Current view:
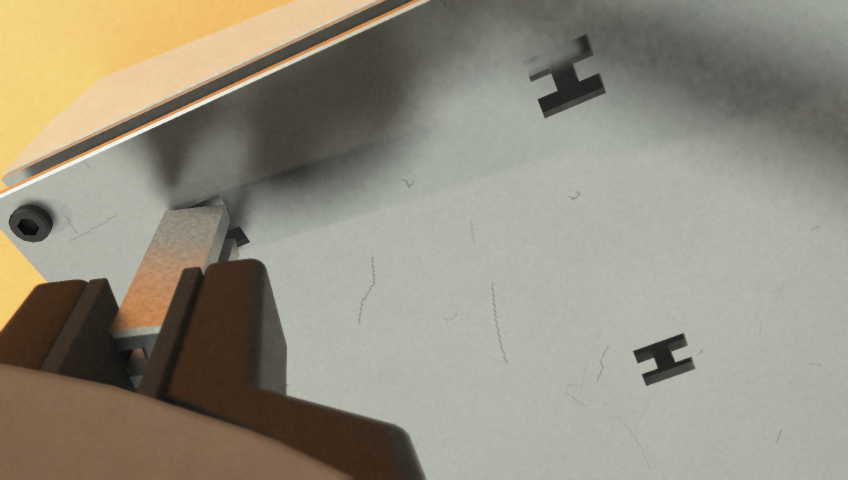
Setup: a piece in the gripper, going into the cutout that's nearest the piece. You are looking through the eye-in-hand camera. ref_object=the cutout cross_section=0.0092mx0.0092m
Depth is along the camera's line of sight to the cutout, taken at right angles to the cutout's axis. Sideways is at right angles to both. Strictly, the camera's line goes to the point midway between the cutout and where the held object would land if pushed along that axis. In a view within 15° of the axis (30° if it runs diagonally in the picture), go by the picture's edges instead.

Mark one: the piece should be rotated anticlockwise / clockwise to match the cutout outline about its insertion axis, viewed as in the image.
anticlockwise

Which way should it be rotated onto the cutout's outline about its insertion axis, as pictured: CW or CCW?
CCW

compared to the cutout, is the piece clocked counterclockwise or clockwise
clockwise
